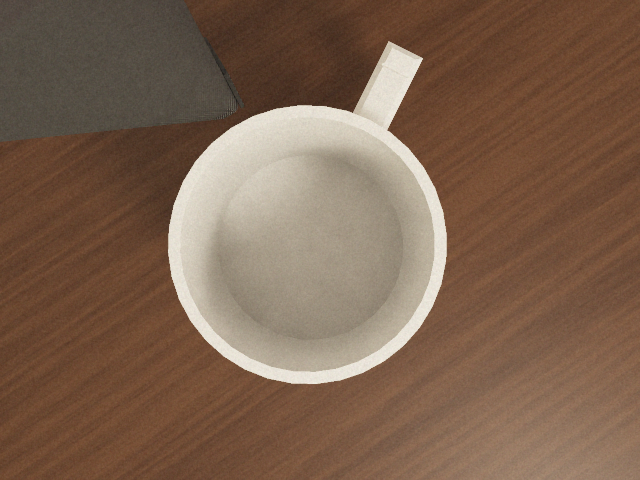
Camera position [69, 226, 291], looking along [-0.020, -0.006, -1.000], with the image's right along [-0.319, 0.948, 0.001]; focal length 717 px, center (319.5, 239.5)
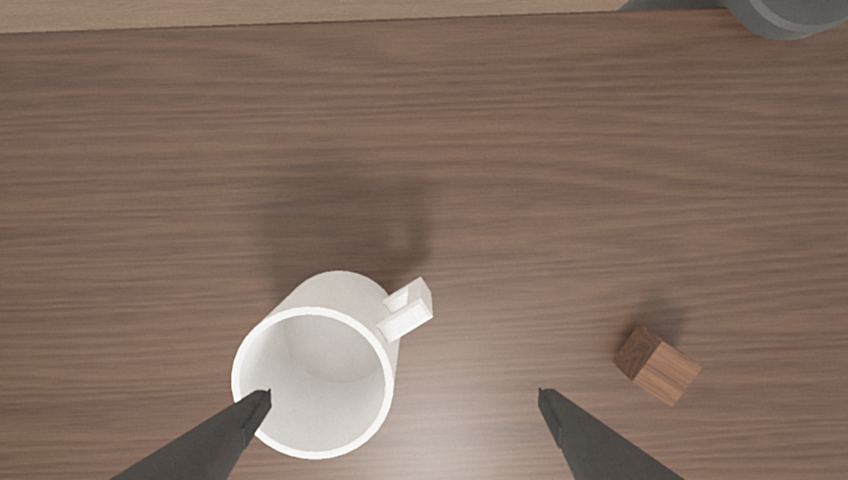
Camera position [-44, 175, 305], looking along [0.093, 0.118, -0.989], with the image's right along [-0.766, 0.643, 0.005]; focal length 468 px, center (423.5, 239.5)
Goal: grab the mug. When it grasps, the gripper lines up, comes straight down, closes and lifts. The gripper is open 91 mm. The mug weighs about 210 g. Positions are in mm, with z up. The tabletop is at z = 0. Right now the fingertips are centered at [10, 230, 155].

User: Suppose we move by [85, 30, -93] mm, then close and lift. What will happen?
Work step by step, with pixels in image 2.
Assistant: Open fingertips: [249, 447] and [410, 447]
Their height above the table: 62 mm
Way in: clear.
Between the pads: nothing. They close 3 mm to the side of it.
Answer: The fingers miss it, and close on air.
